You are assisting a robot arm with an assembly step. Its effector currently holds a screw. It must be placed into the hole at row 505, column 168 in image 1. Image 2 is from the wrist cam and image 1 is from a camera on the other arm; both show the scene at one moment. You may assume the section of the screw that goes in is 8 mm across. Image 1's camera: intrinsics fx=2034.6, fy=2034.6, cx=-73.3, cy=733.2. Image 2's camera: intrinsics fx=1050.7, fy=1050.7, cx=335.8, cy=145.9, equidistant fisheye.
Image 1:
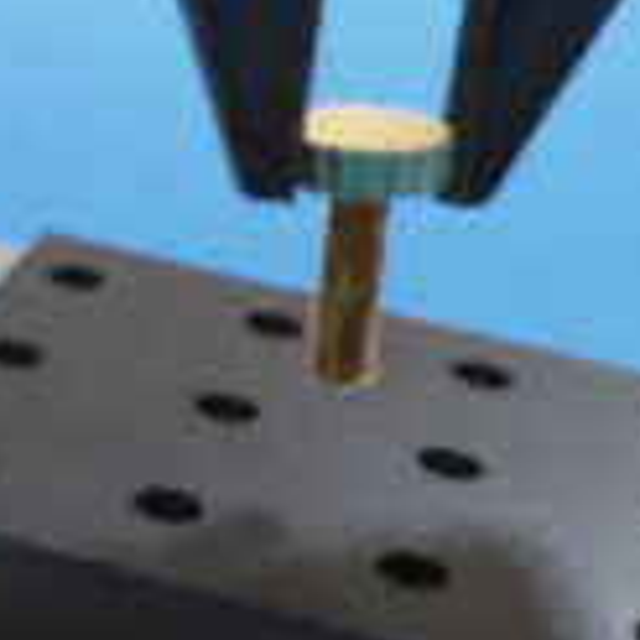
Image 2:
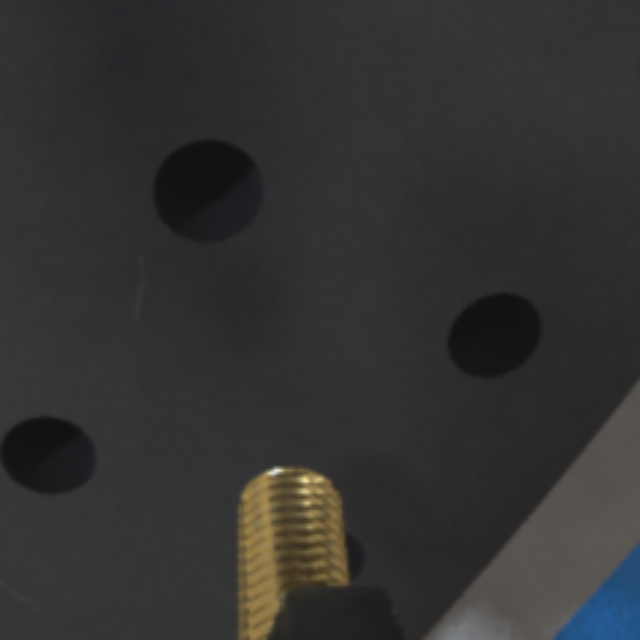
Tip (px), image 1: (338, 379)
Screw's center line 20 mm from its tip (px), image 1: (357, 215)
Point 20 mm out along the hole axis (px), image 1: (197, 354)
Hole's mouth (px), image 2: (321, 562)
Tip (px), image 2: (289, 500)
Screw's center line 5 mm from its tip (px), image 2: (292, 546)
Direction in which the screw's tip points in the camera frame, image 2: [-0.07, -0.42, 0.91]
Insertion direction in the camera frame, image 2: [-0.17, -0.34, 0.92]
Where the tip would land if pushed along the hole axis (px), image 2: (268, 400)
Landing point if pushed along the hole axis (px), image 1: (313, 483)
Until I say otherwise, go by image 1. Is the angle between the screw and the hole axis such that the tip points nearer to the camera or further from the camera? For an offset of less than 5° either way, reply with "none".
none
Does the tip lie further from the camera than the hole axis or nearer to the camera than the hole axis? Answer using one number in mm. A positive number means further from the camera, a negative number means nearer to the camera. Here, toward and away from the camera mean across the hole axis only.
13.1
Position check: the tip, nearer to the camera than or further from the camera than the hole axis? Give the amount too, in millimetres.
Further, 13.1 mm
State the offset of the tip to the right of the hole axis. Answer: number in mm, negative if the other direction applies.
16.8
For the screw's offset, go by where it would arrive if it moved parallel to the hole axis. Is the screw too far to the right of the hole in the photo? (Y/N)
Y
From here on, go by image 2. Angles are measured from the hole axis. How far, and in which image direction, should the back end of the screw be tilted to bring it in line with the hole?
6° to the right
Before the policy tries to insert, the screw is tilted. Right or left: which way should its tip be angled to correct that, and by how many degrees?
Left, 6 degrees
